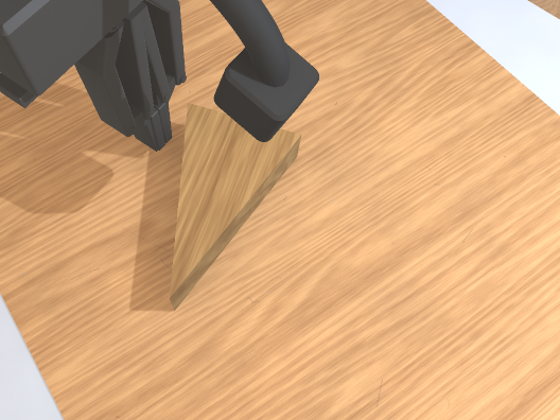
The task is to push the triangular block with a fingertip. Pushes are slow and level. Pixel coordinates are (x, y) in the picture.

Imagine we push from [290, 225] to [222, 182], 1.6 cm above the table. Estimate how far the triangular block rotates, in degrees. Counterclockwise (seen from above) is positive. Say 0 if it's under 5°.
0
